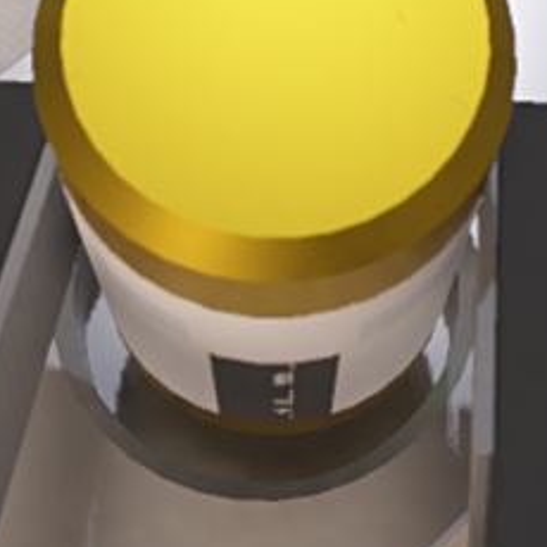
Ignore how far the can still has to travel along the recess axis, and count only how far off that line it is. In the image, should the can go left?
Yes
